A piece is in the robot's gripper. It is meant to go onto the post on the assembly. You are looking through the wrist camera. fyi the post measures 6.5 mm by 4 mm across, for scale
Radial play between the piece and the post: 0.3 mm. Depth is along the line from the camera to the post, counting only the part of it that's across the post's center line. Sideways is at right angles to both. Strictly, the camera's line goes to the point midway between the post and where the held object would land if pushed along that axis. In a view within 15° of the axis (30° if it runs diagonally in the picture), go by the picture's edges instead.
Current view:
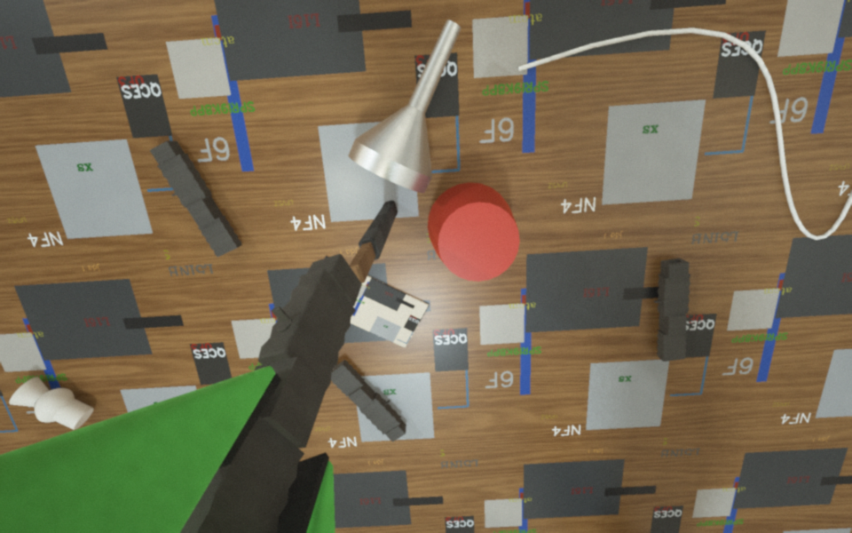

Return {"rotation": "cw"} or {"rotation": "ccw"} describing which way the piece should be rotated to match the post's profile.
{"rotation": "cw"}
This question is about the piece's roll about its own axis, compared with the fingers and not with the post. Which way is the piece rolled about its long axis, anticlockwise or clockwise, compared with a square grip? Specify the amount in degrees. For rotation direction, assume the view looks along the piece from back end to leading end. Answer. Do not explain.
2 degrees clockwise
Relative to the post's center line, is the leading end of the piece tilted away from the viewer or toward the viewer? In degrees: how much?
21 degrees toward
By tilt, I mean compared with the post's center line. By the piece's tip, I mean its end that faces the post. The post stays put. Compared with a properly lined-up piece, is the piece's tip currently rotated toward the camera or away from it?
The tip is rotated 21° toward the camera.
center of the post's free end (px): (355, 276)
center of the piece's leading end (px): (337, 273)
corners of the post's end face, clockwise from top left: (348, 269), (357, 267), (362, 282), (353, 285)
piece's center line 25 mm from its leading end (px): (310, 335)
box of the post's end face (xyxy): [348, 267, 362, 285]
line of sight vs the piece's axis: 44 degrees
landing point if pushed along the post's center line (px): (342, 266)
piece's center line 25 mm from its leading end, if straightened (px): (316, 306)
